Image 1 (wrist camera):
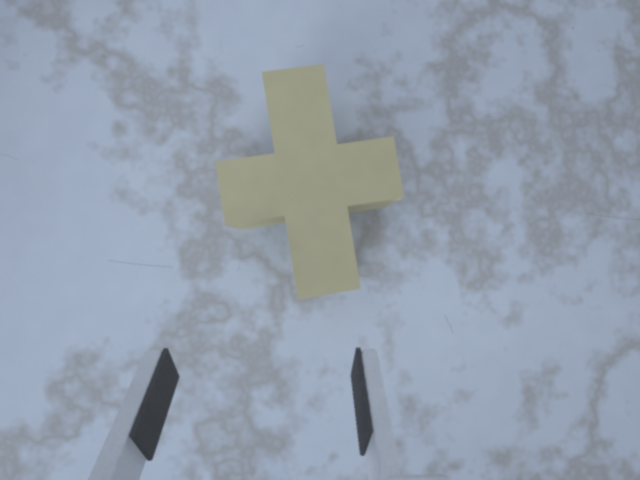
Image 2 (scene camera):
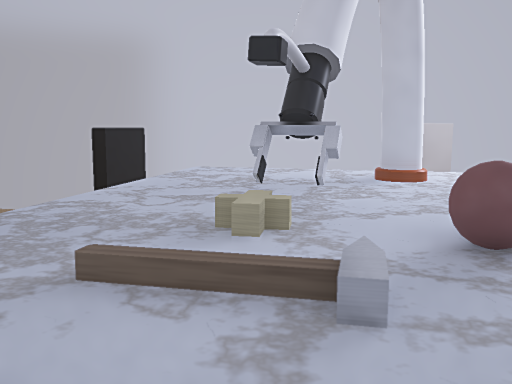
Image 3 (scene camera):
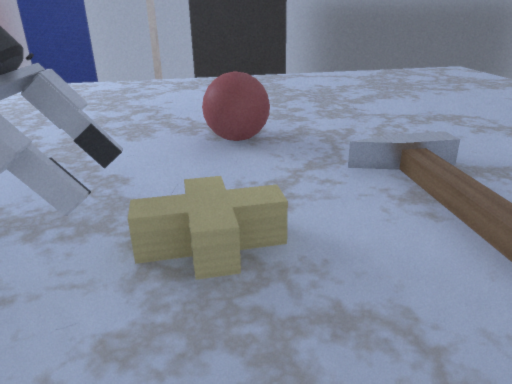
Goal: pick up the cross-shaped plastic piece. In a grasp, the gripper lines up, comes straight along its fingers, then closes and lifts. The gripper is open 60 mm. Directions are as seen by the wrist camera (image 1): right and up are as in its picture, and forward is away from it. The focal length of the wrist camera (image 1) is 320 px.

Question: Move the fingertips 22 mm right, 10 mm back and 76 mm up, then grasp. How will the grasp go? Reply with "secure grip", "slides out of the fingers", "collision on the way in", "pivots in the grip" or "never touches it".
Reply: never touches it

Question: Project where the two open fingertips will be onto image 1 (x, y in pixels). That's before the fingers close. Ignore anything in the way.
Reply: (233, 125) and (427, 132)

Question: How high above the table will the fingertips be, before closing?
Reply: 51 mm

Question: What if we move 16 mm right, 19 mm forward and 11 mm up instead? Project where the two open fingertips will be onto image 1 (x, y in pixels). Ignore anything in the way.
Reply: (236, 315) and (386, 315)
